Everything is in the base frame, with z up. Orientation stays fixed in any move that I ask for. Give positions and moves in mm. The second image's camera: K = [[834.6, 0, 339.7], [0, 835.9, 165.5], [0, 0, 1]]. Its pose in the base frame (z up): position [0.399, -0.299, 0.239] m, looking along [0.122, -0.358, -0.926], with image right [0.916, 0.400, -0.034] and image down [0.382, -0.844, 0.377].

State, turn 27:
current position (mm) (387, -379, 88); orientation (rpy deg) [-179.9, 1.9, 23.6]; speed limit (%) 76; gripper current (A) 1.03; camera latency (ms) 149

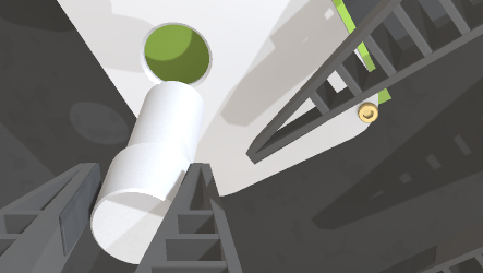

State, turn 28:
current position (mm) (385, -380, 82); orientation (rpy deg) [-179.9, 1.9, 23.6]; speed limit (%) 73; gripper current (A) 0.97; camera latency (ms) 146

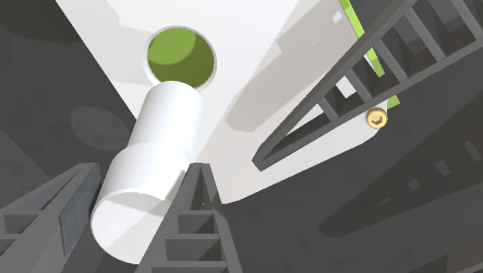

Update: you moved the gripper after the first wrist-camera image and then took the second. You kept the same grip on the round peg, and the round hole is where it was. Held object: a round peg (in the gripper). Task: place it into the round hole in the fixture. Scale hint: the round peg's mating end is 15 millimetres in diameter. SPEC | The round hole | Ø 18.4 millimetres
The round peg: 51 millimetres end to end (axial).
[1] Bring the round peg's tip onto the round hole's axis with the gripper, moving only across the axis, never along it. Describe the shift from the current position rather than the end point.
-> (-3, 2, 0)
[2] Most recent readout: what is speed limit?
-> 73%
